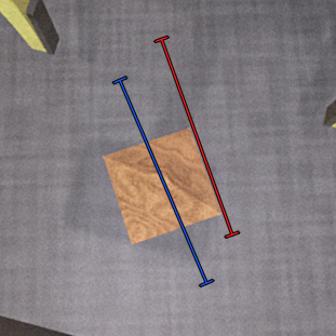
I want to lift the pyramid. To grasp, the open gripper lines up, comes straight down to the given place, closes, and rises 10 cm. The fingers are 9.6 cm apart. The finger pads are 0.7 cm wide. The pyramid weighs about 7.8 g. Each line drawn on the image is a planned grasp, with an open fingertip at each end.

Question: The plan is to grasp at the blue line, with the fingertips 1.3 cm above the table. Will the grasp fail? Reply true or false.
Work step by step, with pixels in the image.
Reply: Open fingertips: (119, 80) and (206, 283)
Way in: clear.
The fingers overlap it by 0.6 cm from their tips.
They meet a corner or a slope.
That's too steep for friction to hold.
Answer: true
